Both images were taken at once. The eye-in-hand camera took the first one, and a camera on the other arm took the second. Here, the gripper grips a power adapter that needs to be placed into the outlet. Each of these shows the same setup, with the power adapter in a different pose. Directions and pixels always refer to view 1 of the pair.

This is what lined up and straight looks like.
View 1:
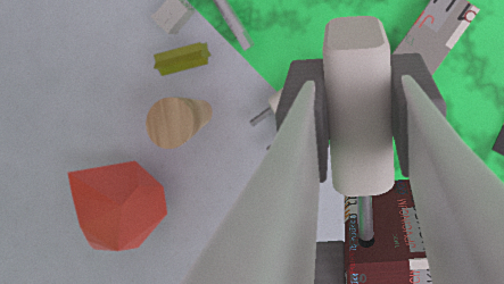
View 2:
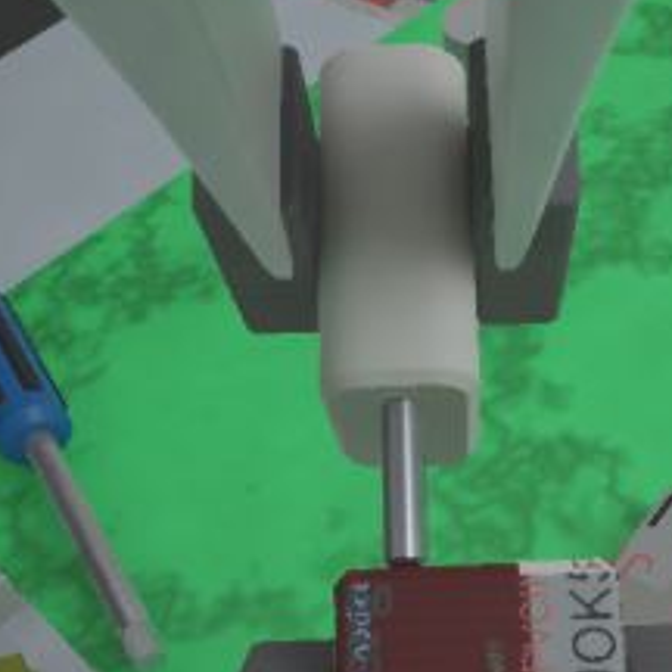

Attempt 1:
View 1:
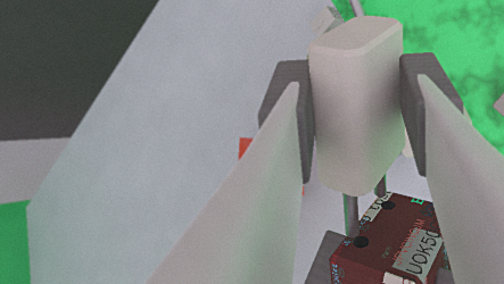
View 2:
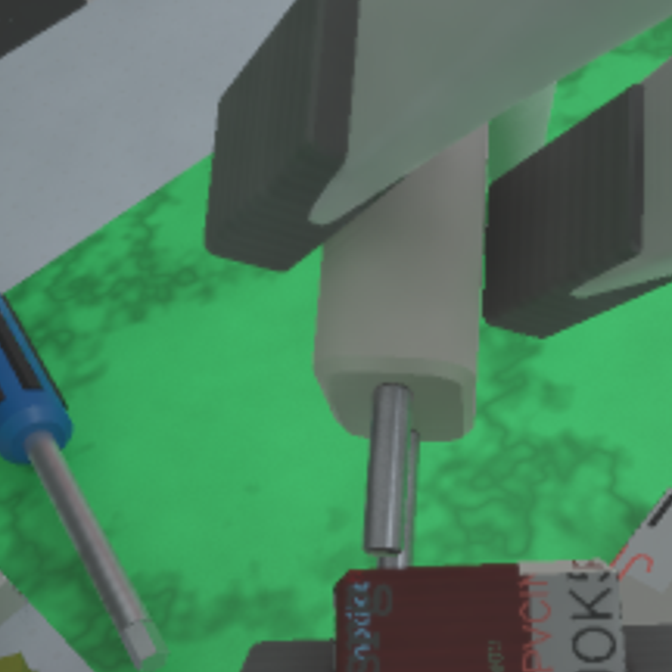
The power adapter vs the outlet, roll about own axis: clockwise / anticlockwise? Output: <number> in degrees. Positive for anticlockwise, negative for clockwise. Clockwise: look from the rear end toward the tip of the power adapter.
0
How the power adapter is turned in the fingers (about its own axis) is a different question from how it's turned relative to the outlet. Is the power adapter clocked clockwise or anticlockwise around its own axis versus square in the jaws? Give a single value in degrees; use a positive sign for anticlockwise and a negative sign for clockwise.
-31
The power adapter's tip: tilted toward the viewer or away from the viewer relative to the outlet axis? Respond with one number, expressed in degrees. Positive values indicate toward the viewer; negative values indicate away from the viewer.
-6
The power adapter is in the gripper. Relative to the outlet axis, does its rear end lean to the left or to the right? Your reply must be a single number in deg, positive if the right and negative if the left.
2
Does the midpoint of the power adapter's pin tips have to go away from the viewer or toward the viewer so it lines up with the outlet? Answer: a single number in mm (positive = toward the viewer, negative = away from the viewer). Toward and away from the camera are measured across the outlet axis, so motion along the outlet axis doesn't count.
0.4
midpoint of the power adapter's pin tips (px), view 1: (367, 212)
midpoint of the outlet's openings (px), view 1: (375, 222)

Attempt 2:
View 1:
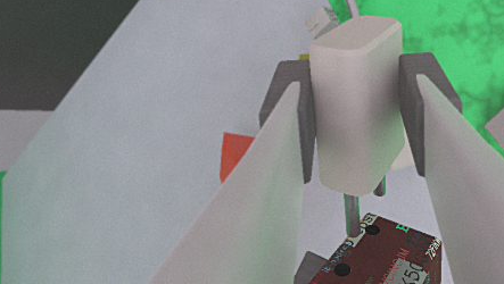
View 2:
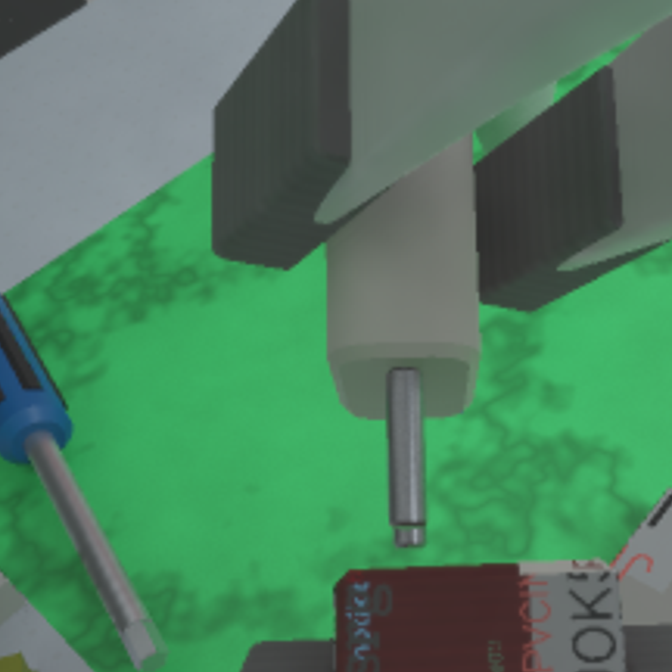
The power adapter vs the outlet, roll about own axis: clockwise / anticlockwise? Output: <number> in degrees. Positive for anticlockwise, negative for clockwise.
2
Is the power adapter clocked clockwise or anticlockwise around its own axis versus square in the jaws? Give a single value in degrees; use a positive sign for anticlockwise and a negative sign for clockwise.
-30
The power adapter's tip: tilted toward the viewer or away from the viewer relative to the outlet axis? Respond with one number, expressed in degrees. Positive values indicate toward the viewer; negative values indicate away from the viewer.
-5
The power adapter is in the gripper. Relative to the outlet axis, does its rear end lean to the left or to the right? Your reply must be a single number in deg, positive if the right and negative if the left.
-2
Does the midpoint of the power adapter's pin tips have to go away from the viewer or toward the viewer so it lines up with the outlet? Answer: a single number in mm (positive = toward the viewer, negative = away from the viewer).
5.5
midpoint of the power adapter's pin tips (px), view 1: (367, 212)
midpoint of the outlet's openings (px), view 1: (358, 248)

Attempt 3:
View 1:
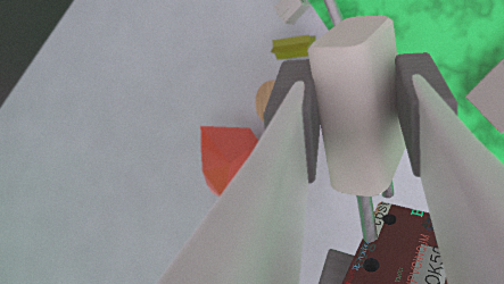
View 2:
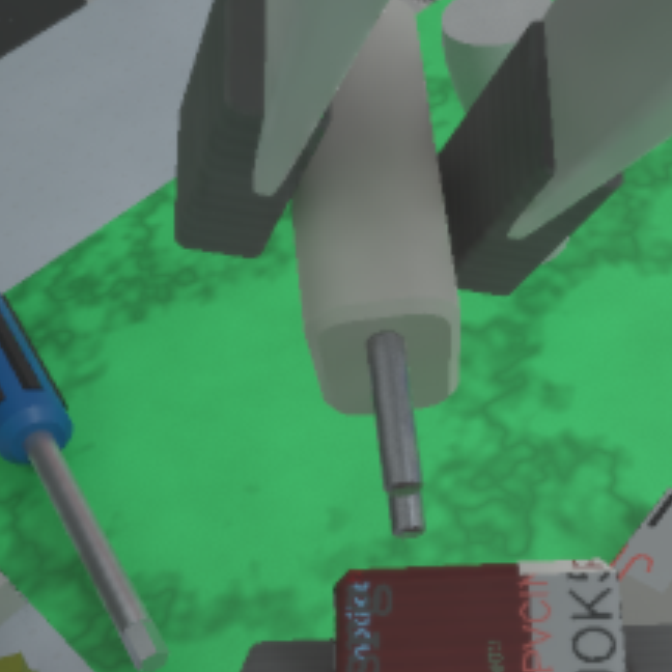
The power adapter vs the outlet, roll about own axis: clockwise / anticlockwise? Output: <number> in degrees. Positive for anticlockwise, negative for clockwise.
1
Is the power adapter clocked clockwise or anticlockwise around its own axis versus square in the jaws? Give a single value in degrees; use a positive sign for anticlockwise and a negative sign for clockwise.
-22
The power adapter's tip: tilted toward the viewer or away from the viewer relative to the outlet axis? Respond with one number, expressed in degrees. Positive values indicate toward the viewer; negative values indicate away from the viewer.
2
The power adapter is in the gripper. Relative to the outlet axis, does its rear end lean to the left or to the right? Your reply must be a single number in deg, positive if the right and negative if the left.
-5
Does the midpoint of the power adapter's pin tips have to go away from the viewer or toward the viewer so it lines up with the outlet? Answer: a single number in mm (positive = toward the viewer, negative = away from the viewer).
0.0
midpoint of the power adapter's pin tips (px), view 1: (379, 215)
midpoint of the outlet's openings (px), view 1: (380, 240)

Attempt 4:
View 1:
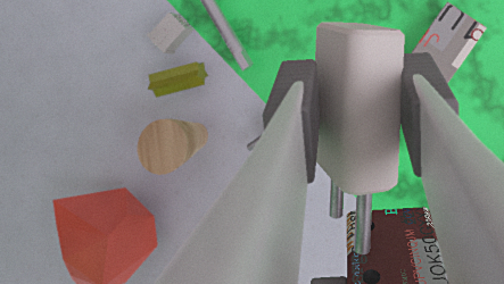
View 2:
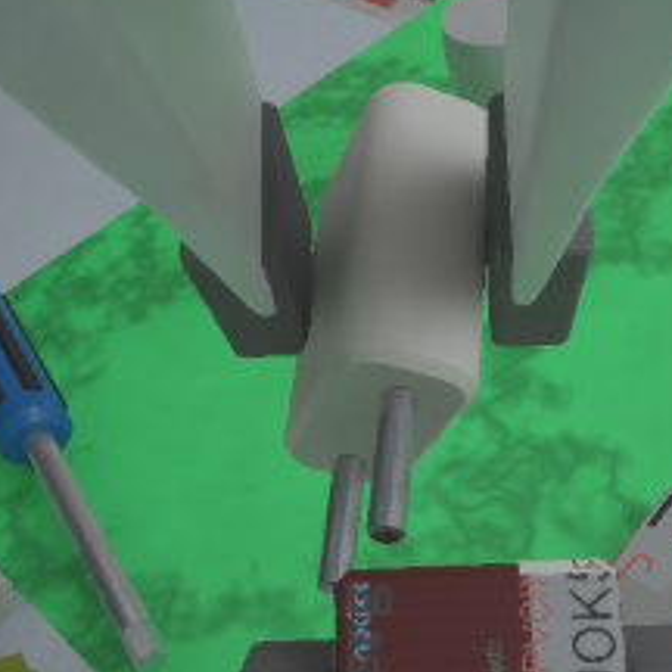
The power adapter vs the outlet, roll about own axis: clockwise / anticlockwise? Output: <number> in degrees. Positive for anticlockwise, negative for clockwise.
23
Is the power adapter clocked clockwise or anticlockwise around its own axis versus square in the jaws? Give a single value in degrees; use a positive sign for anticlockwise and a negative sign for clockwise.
23
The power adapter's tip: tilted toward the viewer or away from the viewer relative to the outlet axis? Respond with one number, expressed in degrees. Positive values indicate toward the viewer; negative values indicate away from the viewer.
10
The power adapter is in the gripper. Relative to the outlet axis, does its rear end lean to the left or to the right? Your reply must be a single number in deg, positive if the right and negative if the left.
6
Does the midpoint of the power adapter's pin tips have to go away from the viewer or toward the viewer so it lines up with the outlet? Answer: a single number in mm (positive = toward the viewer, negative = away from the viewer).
2.0
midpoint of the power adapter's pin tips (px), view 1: (347, 232)
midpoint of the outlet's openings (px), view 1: (369, 249)
